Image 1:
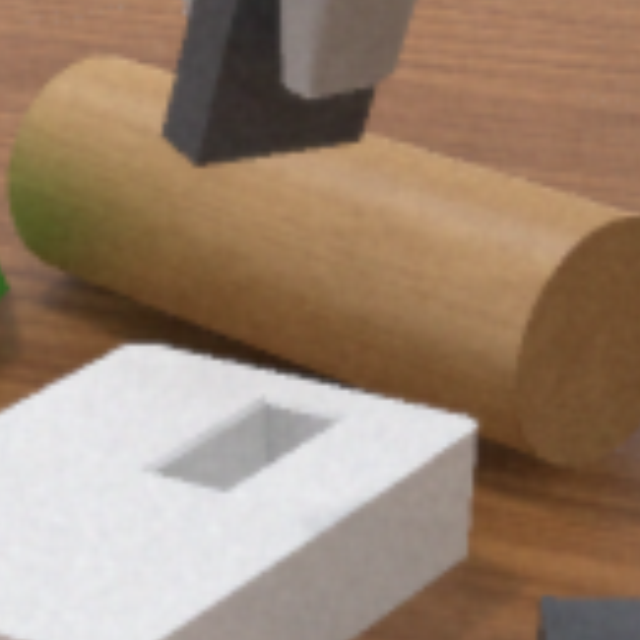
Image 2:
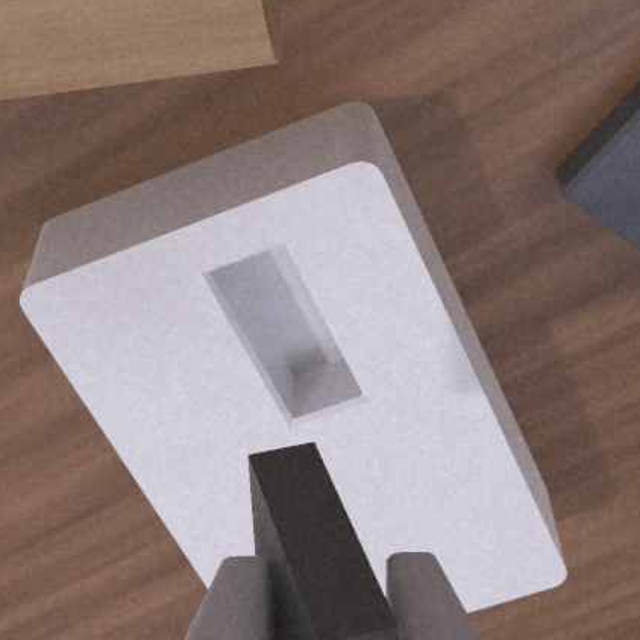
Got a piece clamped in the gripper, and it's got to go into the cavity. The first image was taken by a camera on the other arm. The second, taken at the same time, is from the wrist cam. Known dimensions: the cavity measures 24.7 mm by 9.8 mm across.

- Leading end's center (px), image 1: (260, 144)
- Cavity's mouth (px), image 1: (246, 442)
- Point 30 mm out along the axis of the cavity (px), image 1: (254, 174)
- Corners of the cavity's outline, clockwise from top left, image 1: (147, 469), (267, 398), (341, 415), (223, 489)
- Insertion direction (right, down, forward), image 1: [0.03, 0.85, 0.52]
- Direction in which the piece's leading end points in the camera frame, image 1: [-0.15, 0.73, 0.67]
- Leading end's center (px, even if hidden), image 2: (284, 530)
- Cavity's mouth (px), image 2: (288, 338)
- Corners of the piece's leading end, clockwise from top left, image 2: (254, 454), (305, 444), (312, 599), (265, 610)
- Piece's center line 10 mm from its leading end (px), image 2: (311, 599)
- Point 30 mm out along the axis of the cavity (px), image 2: (287, 513)
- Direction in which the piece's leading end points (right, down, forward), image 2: [-0.25, -0.43, 0.87]
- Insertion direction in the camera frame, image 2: [0.01, -0.51, 0.86]
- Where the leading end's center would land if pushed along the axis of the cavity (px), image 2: (286, 333)
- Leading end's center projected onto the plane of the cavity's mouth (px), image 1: (250, 439)
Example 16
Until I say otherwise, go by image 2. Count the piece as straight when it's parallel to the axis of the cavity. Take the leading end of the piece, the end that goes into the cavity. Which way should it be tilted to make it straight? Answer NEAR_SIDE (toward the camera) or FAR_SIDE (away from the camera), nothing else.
NEAR_SIDE
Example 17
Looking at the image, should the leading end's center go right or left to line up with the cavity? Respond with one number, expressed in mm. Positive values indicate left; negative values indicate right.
0
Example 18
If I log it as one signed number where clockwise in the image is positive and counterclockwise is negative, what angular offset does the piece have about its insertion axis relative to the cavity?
21.7°
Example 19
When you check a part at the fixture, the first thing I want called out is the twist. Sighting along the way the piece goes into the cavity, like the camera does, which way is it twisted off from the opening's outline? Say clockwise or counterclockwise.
clockwise
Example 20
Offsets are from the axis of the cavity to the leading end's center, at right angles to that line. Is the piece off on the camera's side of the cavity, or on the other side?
the camera's side
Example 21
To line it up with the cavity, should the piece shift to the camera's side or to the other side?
the other side
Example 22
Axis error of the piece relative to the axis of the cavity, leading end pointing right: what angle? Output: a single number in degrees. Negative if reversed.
-14.7
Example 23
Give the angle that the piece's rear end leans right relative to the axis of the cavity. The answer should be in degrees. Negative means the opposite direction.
14.7
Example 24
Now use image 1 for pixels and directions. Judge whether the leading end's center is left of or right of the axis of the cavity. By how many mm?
0 mm
